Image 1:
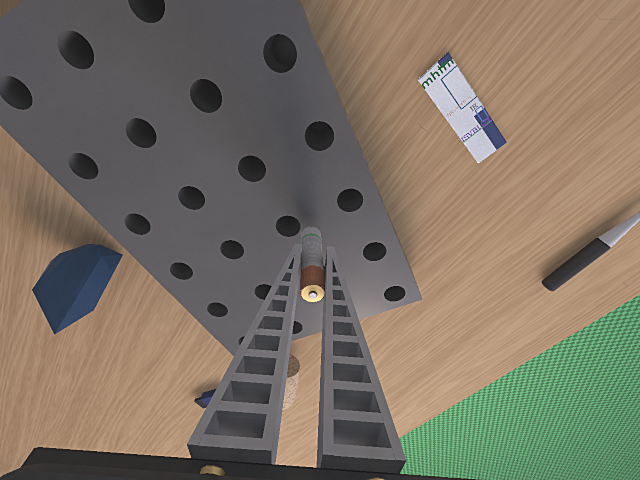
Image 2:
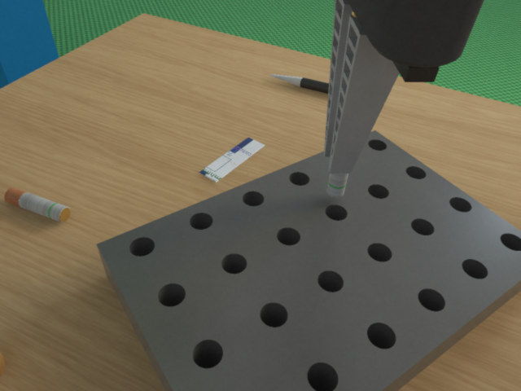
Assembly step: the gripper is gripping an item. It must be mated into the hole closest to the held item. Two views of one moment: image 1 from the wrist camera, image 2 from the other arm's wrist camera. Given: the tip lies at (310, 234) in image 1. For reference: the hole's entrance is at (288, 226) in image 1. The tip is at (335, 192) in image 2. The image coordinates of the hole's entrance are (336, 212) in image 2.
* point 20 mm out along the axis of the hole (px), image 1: (284, 248)
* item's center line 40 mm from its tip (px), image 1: (312, 286)
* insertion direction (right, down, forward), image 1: [0.00, -0.56, 0.83]
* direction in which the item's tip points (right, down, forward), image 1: [-0.04, -0.57, 0.82]
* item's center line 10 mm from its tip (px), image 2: (337, 179)
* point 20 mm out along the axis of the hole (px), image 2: (342, 187)
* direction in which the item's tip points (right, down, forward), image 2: [-0.05, 0.76, 0.65]
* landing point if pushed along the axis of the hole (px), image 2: (333, 198)
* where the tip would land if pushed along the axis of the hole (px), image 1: (311, 229)
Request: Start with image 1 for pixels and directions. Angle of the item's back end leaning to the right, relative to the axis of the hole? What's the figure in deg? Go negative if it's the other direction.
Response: +2
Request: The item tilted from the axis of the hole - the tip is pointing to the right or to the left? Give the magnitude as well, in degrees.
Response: left, 2°
